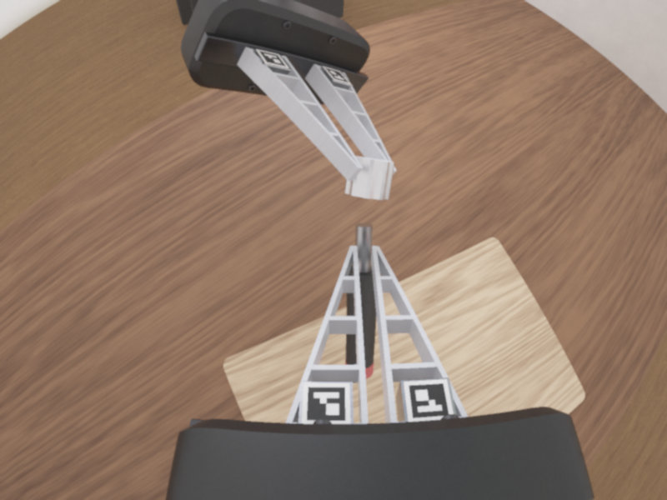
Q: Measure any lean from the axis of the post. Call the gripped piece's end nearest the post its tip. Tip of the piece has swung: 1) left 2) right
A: 1
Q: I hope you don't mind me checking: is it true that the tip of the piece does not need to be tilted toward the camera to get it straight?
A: Yes
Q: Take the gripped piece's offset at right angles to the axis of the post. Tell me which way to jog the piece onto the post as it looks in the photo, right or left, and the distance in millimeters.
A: Left, 0.8 millimeters
